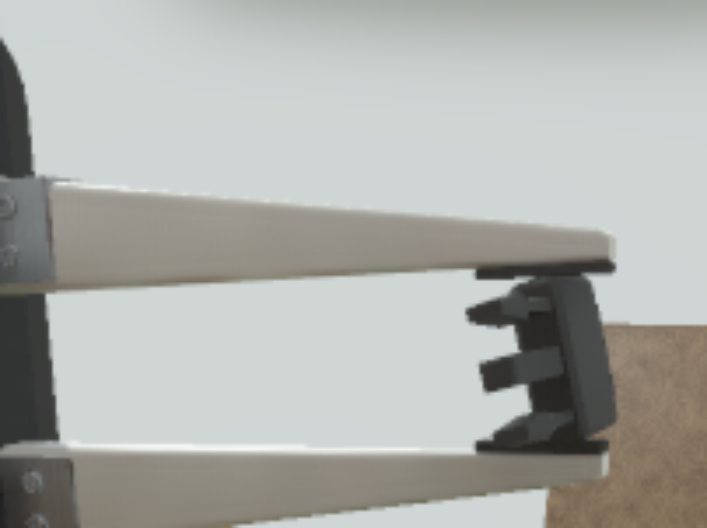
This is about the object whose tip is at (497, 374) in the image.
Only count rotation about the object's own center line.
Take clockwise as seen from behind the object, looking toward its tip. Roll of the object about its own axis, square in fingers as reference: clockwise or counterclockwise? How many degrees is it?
Clockwise, 13°

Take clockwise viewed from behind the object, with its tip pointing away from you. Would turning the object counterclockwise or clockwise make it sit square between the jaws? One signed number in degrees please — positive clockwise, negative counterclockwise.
-13

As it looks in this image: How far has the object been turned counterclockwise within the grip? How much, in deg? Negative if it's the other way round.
13
